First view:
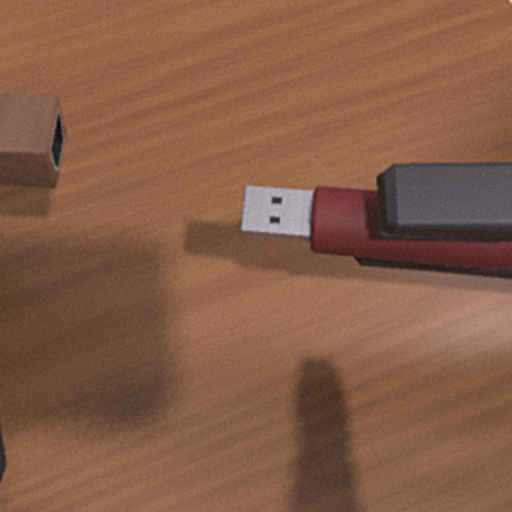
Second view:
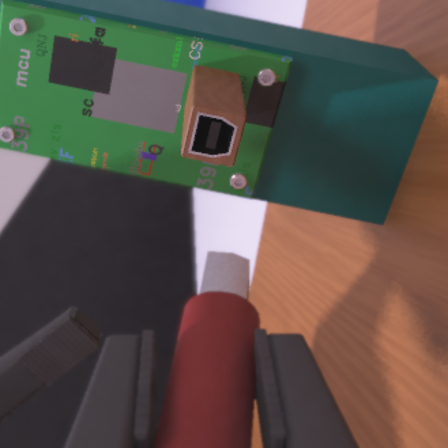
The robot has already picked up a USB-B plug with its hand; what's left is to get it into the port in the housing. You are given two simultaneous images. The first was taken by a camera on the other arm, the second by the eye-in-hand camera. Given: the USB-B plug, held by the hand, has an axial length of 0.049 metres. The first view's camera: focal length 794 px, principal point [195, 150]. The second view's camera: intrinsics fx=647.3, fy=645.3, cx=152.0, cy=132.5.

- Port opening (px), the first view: [57, 142]
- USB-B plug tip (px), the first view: [244, 213]
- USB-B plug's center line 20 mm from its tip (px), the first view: [359, 223]
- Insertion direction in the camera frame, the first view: [-1.00, -0.05, 0.04]
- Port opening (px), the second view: [213, 136]
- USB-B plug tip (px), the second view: [229, 270]
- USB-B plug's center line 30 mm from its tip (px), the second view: [208, 410]
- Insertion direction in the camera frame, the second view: [0.07, -0.38, 0.92]
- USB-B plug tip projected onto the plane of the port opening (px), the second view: [223, 181]
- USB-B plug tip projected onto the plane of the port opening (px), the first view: [52, 204]

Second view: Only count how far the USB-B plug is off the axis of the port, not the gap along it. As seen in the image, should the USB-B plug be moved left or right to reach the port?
Left

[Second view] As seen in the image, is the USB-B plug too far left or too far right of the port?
Too far right

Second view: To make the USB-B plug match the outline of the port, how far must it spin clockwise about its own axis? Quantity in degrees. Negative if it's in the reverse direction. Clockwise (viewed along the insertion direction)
13

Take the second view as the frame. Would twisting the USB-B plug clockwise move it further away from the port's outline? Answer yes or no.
No

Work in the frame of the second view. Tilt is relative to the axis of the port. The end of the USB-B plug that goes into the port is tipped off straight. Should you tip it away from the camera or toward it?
away

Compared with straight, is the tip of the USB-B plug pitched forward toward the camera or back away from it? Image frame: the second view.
The tip is pitched forward toward the camera.

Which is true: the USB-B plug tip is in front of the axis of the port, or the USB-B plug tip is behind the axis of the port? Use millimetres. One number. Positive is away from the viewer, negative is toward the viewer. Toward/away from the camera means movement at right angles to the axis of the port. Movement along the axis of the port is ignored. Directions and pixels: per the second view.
11.1

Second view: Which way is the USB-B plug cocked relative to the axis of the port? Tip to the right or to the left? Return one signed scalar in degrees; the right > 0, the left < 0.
7
